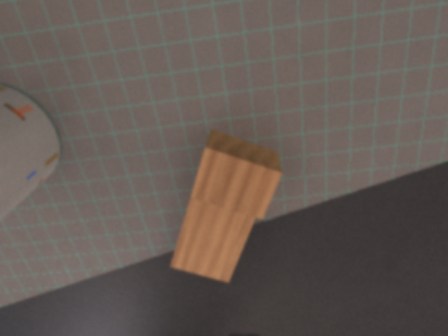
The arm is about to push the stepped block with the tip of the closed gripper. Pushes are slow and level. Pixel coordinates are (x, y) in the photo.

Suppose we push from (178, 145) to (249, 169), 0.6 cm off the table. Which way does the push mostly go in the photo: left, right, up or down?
right

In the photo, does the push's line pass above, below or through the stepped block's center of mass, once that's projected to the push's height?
Above it

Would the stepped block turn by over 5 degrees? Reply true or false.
true
